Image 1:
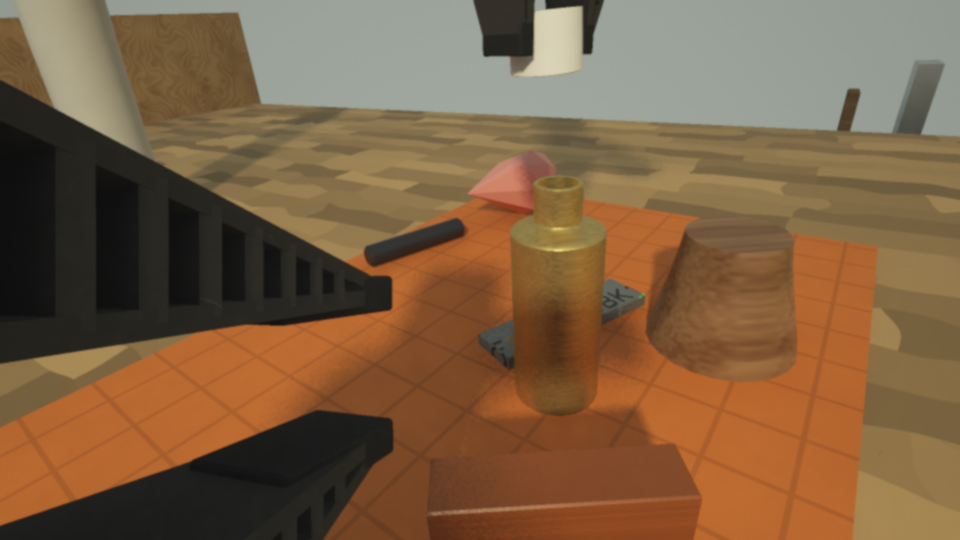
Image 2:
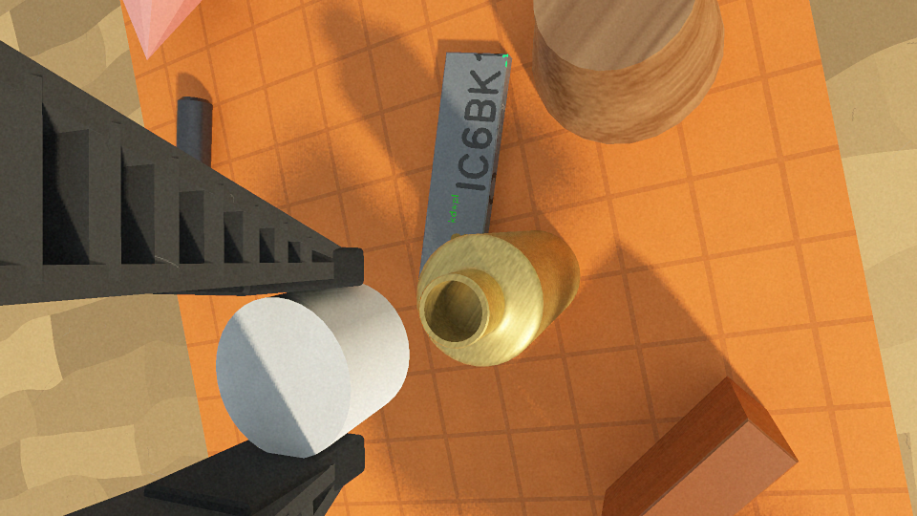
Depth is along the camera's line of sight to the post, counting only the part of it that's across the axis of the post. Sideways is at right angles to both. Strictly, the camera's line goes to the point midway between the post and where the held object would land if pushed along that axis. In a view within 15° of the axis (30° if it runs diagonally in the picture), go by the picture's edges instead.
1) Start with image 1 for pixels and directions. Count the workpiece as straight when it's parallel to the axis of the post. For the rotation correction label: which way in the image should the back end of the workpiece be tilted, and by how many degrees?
Right, 2°
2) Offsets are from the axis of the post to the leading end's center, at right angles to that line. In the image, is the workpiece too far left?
Yes
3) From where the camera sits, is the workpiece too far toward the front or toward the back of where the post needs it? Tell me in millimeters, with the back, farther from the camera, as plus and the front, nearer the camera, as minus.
+3.2 mm
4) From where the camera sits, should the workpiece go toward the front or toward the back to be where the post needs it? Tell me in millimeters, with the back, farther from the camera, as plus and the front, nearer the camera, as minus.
-3.2 mm
